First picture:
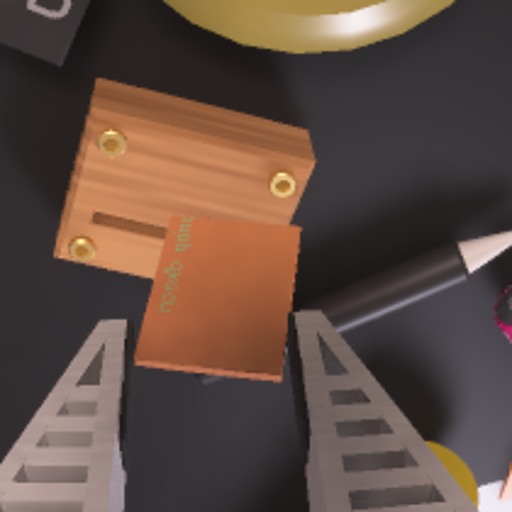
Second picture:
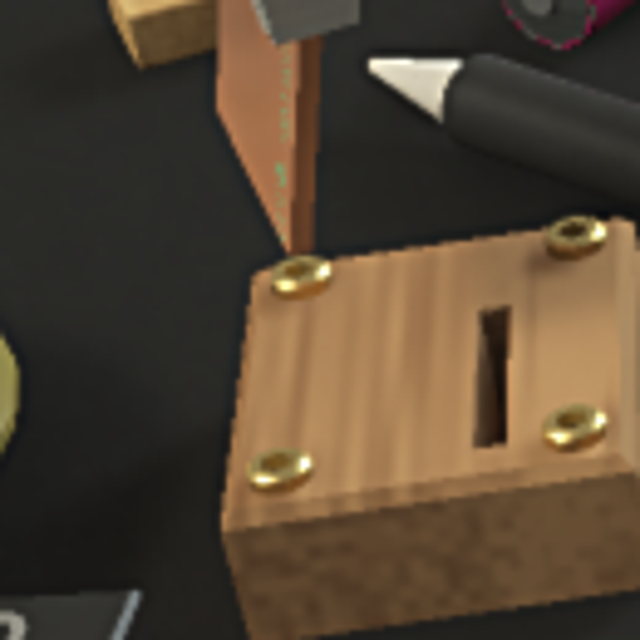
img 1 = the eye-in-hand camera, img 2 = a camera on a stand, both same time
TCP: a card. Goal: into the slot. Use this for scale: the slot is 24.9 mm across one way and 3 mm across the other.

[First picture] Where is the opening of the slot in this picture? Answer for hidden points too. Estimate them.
(150,231)

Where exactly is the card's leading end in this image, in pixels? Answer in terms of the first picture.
(235,224)

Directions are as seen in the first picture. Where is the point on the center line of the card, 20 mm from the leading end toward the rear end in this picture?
(218,311)

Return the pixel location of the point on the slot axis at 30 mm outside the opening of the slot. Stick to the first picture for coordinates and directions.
(145,328)

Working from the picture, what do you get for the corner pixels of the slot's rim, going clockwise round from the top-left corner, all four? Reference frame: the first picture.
(93,211), (209,238), (205,249), (90,223)

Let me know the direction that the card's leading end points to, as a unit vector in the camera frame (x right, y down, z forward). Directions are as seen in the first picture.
[0.23, -0.70, 0.68]

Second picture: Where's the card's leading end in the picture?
(263,181)

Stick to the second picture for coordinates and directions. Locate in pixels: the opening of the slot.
(491,375)

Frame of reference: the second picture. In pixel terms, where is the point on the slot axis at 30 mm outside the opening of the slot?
(427,96)

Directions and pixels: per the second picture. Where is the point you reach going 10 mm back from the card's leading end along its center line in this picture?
(266,94)

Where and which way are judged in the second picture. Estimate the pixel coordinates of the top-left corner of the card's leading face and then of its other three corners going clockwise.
(216,111), (238,108), (311,255), (289,258)

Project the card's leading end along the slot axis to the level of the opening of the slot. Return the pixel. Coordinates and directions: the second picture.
(303,340)

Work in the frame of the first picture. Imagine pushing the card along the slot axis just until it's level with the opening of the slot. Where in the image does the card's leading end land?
(230,172)

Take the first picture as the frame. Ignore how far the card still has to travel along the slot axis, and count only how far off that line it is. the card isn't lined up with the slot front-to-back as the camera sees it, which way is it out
forward, toward the camera

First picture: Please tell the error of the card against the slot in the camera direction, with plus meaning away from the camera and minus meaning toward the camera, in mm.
-14 mm

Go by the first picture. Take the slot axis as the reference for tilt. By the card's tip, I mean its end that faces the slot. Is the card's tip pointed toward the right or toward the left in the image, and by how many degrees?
Toward the right, 11°

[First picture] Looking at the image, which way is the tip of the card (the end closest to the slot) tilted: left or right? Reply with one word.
right

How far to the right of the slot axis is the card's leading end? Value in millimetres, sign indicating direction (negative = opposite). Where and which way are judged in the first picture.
17

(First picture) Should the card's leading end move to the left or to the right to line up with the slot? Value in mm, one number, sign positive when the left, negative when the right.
17

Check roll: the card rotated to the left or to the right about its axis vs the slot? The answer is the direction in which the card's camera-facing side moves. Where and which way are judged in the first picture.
left

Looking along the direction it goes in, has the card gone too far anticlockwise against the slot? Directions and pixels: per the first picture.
Yes

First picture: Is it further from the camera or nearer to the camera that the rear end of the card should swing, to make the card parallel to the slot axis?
nearer

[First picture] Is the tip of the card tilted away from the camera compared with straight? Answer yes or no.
no
